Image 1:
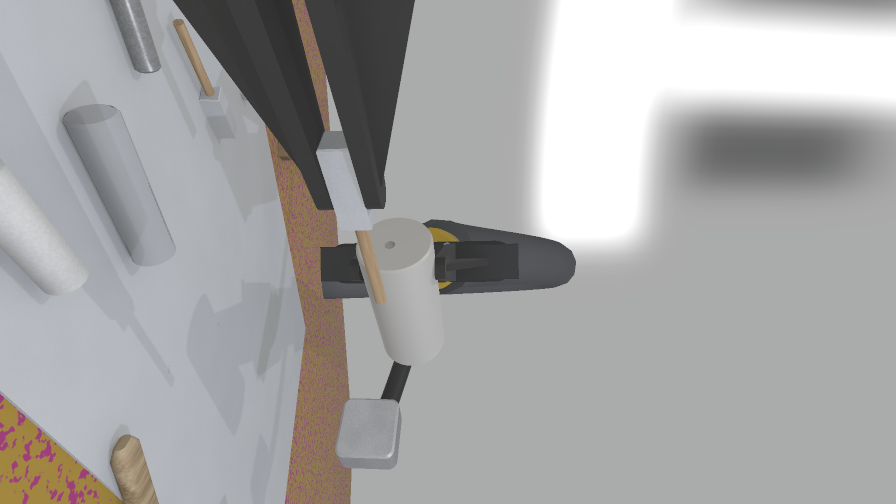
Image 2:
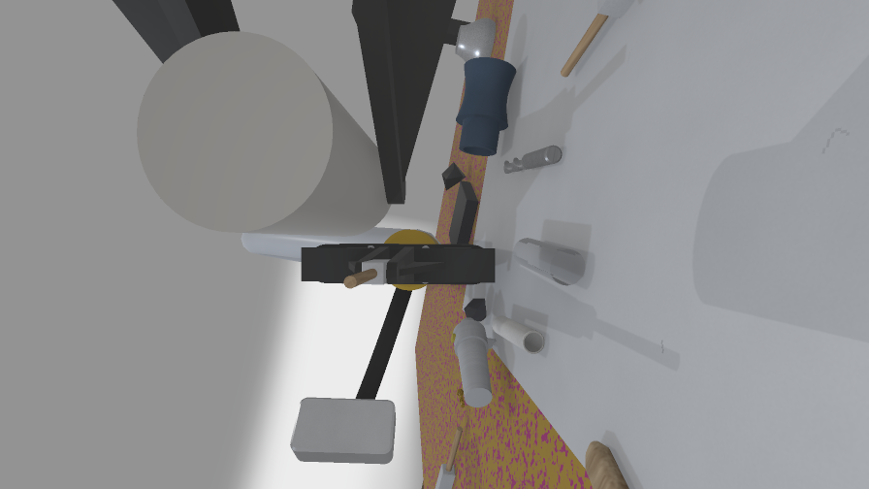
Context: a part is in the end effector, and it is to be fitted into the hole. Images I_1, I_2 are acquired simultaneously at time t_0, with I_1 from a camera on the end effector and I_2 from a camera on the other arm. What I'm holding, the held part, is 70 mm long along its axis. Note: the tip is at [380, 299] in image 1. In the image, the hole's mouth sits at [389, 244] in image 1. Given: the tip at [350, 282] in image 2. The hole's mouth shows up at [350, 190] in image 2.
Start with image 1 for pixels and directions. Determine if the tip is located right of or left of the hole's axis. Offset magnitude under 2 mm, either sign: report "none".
left
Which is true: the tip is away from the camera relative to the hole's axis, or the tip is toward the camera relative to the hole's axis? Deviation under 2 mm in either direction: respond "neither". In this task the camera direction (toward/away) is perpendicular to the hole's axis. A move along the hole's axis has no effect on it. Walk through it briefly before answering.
Image 1: tip at [380, 299], hole at [389, 244]
Image 2: tip at [350, 282], hole at [350, 190]
Let g be the gap along the axis, d the offset away from image 1's camera, and s the offset to the right in image 1
s ≈ -8.5 mm
In image 1 it looks -19.3 mm out along the axis: 0.71 g + 0.7 d + 0.02 s = -19.3
In image 2 it looks 28.1 mm across the axis (down is positive): -0.99 d + 0.14 s = 28.1
Solving: g = 2.2 mm, d = -29.6 mm
=> toward
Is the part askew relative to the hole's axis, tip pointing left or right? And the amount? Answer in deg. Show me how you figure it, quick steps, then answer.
Tip at [380, 299]
50 mm back along its center line: [352, 197]
If it were straight, that would be at [352, 197]
The difference has a component of 0.0 px right
At about 3.42 px/mm, that's 0.0 / 3.42 = 0.0 mm
Its rear end leans asin(0.0 / 50) = 0° that way
=> 0°
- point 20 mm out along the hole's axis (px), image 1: [381, 209]
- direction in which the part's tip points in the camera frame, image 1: [0.06, 0.68, 0.73]
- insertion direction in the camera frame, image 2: [-0.05, 0.01, -1.00]
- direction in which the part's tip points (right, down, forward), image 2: [-0.05, 0.01, -1.00]
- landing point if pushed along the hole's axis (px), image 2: [348, 282]
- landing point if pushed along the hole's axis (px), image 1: [381, 303]
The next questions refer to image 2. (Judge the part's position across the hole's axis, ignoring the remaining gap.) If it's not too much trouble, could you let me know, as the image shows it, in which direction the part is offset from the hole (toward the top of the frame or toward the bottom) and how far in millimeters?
Toward the bottom of the frame, 30.8 mm
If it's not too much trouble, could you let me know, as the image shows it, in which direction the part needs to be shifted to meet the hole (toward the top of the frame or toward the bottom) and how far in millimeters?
Toward the top of the frame, 30.8 mm
